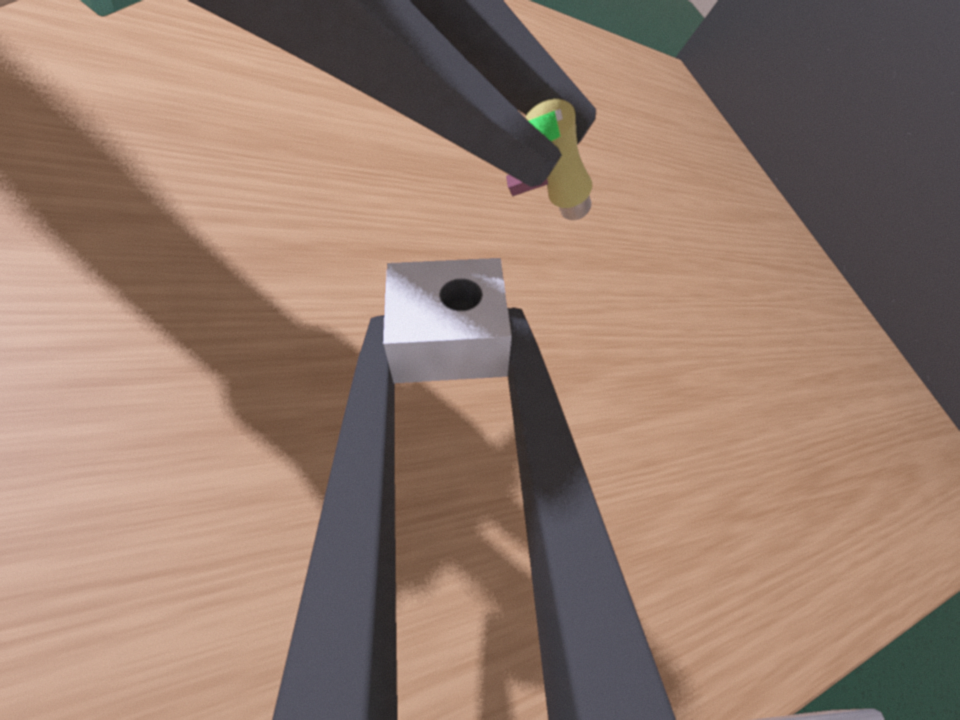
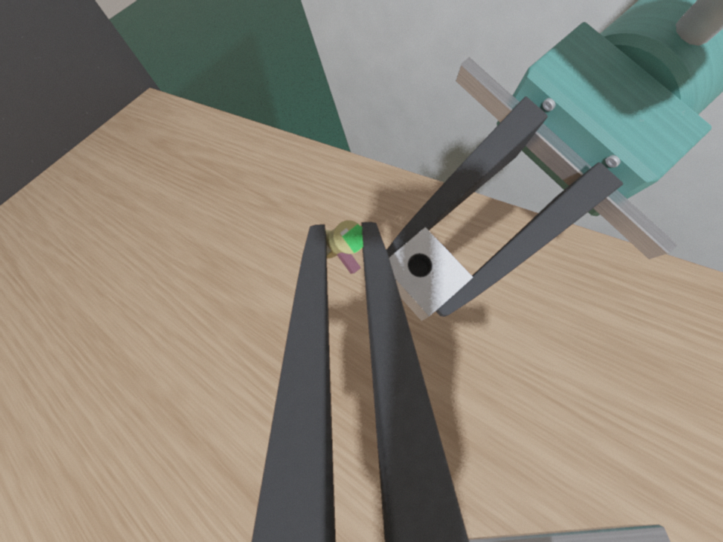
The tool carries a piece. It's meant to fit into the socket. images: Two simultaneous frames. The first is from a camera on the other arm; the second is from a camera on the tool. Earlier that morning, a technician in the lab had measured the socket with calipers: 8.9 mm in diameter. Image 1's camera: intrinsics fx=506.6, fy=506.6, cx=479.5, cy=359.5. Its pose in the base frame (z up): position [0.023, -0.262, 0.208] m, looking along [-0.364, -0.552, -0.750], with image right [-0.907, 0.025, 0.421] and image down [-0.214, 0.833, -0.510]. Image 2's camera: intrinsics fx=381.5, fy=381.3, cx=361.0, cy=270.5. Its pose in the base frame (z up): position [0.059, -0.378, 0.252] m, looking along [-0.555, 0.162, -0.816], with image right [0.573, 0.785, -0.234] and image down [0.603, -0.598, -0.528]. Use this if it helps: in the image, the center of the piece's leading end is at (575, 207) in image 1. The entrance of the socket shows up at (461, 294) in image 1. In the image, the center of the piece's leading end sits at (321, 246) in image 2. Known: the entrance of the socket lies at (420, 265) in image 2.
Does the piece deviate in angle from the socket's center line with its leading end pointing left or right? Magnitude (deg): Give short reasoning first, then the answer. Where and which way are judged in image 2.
Leading end at (321, 246)
20 mm back along its center line: (340, 239)
If it were straight, that would be at (317, 228)
The difference has a component of 24.5 px right
At about 3.06 px/mm, that's 24.5 / 3.06 = 8.0 mm
Its tail end leans asin(8.0 / 20) = 24° that way, so its leading end points left
Answer: 24° left
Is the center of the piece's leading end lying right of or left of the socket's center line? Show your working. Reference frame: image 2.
Leading end at (321, 246), socket at (420, 265)
Gap along the axis ≈ 2.5 mm
Pushed straight in, it lands at (322, 248)
Its miss has a component of 99.2 px left
Scale that way ≈ 2.62 px/mm
Offset = 99.2 / 2.62 = 37.9 mm
Answer: Left
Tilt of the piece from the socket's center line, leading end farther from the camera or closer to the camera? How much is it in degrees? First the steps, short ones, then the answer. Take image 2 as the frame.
Leading end at (321, 246)
20 mm back along its center line: (340, 239)
If it were straight, that would be at (317, 228)
The difference has a component of 6.0 px closer to the camera
At about 2.92 px/mm, that's 6.0 / 2.92 = 2.1 mm
Its tail end leans asin(2.1 / 20) = 6° that way, so its leading end points farther from the camera
Answer: 6° farther
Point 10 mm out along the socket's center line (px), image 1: (459, 262)
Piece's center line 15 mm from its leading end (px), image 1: (562, 166)
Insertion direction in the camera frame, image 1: [-0.01, 0.55, 0.83]
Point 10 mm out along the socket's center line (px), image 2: (424, 258)
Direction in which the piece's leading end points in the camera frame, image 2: [-0.40, 0.04, 0.92]
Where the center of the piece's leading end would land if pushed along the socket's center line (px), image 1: (574, 215)
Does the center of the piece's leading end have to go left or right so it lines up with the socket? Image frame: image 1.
Left
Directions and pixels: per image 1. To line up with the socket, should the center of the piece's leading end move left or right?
Left
